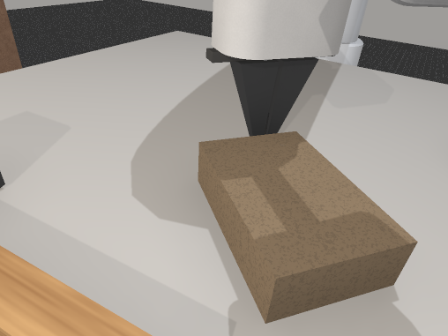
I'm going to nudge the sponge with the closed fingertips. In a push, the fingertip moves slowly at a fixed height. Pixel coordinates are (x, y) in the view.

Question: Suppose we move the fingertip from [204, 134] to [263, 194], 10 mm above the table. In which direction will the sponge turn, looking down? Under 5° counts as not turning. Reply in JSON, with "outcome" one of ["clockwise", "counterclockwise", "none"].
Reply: {"outcome": "none"}
